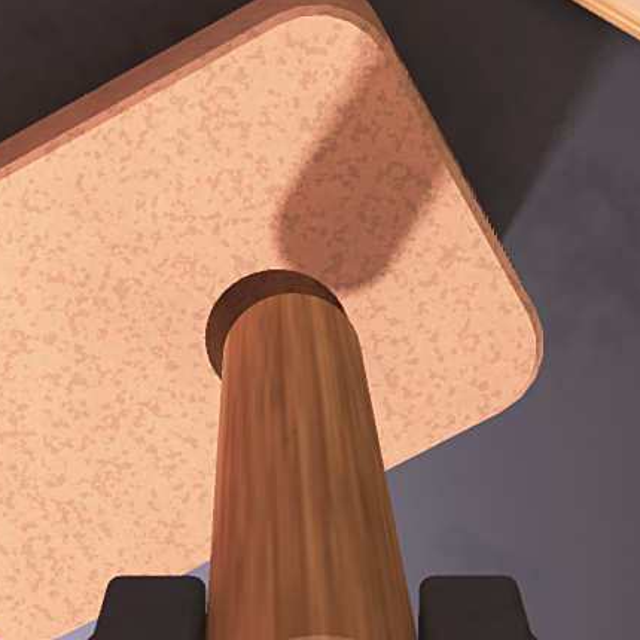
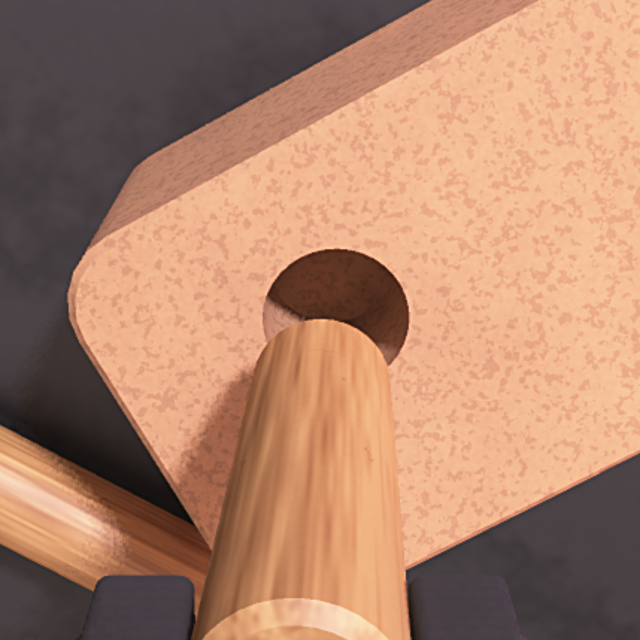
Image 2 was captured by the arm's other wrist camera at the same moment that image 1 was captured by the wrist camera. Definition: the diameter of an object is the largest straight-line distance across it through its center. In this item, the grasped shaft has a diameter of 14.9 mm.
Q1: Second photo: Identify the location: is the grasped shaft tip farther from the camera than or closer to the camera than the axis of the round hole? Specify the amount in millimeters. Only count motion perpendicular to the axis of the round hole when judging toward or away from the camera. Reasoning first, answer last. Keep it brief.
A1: The second photo: tip at (321, 381), round hole at (335, 319)
The first photo: tip at (292, 352), round hole at (278, 338)
Let g be the gap along the axis, d the offset away from the second photo's camera, and s the offset to the right in the second photo
s ≈ -2.0 mm
In the second photo it looks 6.6 mm out along the axis: 0.37 g + 0.93 d + 0.02 s = 6.6
In the first photo it looks 1.4 mm out along the axis: 0.39 g - 0.91 d + 0.13 s = 1.4
Solving: g = 10.8 mm, d = 2.8 mm
Answer: farther, 2.8 mm

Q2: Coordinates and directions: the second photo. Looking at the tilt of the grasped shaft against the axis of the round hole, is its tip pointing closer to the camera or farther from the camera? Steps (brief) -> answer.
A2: Tip at (321, 381)
30 mm back along its center line: (311, 519)
If it were straight, that would be at (328, 536)
The difference has a component of 17.5 px closer to the camera
At about 10.94 px/mm, that's 17.5 / 10.94 = 1.6 mm
Its tail end leans asin(1.6 / 30) = 3° that way, so its tip points farther from the camera
Answer: farther

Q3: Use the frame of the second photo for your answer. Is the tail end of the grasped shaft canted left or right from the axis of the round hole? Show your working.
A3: Tip at (321, 381)
30 mm back along its center line: (311, 519)
If it were straight, that would be at (328, 536)
The difference has a component of 15.5 px left
At about 12.02 px/mm, that's 15.5 / 12.02 = 1.3 mm
Its tail end leans asin(1.3 / 30) = 2° that way, so its tip points right
Answer: left

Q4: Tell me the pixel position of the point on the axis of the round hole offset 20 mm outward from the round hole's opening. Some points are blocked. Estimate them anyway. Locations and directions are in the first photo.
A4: (272, 416)

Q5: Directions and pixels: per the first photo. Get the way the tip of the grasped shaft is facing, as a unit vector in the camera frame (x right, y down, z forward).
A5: [-0.05, -0.24, 0.97]

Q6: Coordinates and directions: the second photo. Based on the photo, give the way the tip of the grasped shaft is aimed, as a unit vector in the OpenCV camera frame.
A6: [0.05, -0.14, 0.99]

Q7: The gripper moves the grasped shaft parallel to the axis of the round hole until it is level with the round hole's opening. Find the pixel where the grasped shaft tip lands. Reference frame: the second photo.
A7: (320, 342)

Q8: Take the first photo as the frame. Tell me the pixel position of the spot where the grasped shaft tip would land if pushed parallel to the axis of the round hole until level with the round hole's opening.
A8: (293, 315)
